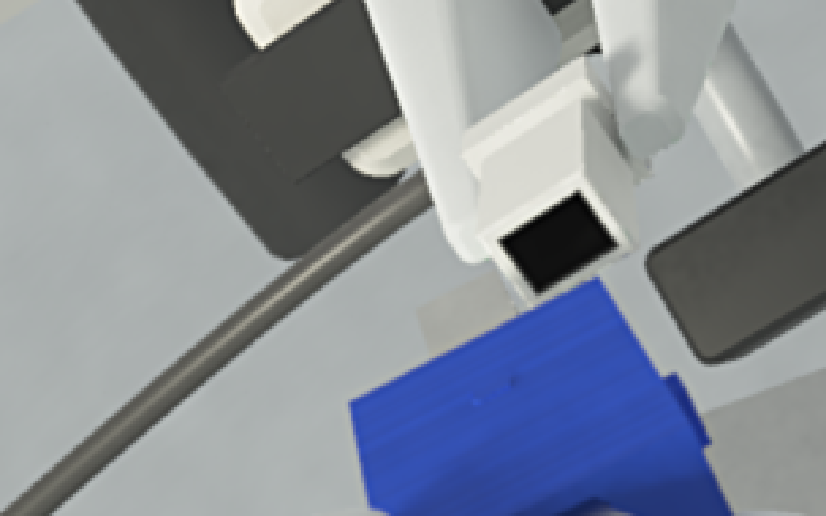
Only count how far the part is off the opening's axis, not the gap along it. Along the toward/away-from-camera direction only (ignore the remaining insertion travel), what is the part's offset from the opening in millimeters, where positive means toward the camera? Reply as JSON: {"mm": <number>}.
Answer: {"mm": -4.2}

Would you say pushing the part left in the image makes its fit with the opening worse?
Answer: Yes

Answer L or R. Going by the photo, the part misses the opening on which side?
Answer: L

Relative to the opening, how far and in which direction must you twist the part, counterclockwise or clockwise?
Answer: Twist it 9° counterclockwise.

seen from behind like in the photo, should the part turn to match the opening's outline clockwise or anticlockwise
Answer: anticlockwise

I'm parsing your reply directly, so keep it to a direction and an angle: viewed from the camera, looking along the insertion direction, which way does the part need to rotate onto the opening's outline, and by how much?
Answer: counterclockwise 9°

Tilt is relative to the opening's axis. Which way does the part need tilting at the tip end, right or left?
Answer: Right

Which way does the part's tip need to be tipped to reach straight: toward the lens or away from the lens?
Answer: Toward the lens, by 7°.

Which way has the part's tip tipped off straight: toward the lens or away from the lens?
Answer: Away from the lens, by 7°.
